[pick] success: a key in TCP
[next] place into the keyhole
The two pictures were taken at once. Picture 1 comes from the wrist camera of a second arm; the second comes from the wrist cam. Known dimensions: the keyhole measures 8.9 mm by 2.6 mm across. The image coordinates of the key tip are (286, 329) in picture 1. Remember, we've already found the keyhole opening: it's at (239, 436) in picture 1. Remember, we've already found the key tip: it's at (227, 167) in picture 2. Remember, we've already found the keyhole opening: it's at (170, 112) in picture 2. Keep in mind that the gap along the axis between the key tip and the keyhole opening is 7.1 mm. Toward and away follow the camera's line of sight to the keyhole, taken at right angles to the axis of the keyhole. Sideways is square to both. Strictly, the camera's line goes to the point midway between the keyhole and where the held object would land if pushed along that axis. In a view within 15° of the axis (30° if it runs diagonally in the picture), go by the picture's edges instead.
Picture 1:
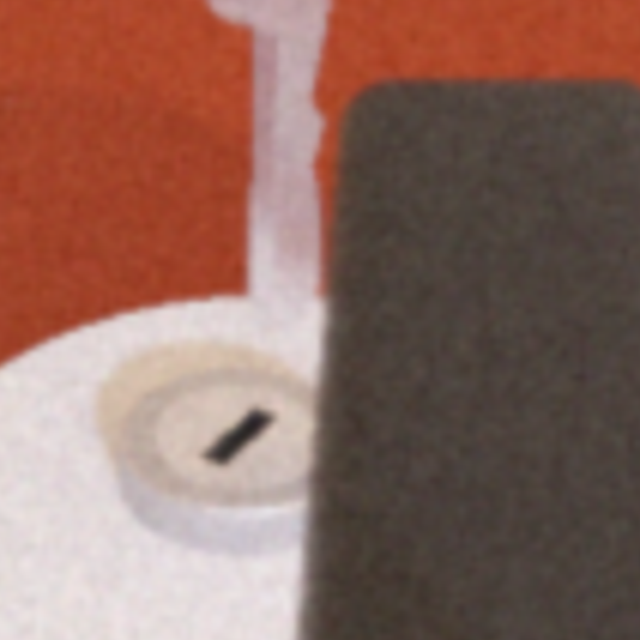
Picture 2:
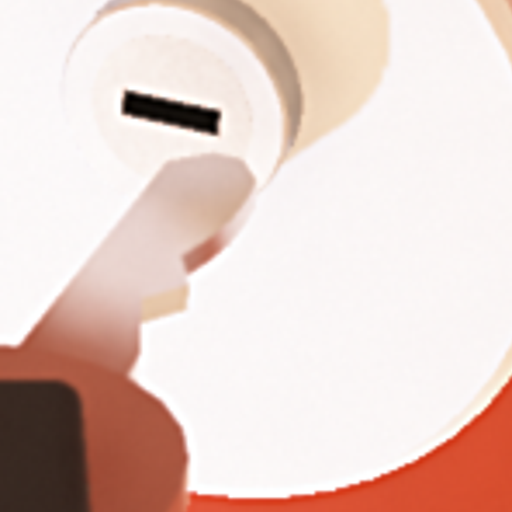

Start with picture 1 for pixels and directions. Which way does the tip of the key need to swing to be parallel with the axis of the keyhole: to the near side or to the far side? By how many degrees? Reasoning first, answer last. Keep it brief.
If it were straight, the key would be seen about 54° from end-on
It's seen about 53° from end-on
Its tail end leans 54 - 53 = 1° to the near side, so its tip points to the far side
Answer: 1° to the near side

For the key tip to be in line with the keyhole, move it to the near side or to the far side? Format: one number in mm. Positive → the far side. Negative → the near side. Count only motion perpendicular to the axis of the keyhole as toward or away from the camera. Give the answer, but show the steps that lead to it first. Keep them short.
Picture 1: tip at (286, 329), keyhole at (239, 436)
Picture 2: tip at (227, 167), keyhole at (170, 112)
Let g be the gap along the axis, d the offset away from picture 1's camera, and s the offset to the right in picture 1
s ≈ 3.4 mm
In picture 1 it looks 9.5 mm out along the axis: 0.79 g + 0.61 d = 9.5
In picture 2 it looks 0.9 mm out along the axis: 0.54 g - 0.71 d + 0.46 s = 0.9
Solving: g = 7.1 mm, d = 6.4 mm
Answer: -6.4

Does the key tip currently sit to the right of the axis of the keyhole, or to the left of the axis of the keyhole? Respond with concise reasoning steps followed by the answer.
Tip at (286, 329), keyhole at (239, 436)
Gap along the axis ≈ 7.1 mm
Pushed straight in, it lands at (281, 394)
Its miss has a component of 38.8 px right
Scale that way ≈ 11.44 px/mm
Offset = 38.8 / 11.44 = 3.4 mm
Answer: right

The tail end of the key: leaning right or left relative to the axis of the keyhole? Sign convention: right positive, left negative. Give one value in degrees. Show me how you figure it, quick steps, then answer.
Tip at (286, 329)
30 mm back along its center line: (291, 39)
If it were straight, that would be at (308, 36)
The difference has a component of 17.1 px left
At about 12.02 px/mm, that's 17.1 / 12.02 = 1.4 mm
Its tail end leans asin(1.4 / 30) = 3° that way, so its tip points right
Answer: -3

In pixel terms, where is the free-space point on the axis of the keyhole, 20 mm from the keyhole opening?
(252, 246)

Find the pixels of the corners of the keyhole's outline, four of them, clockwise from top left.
(198, 457), (254, 406), (279, 416), (224, 468)

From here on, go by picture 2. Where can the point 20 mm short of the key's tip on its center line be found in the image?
(140, 284)

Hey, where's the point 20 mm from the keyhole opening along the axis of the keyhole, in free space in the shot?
(91, 227)

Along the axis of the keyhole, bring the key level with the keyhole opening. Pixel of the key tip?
(251, 127)
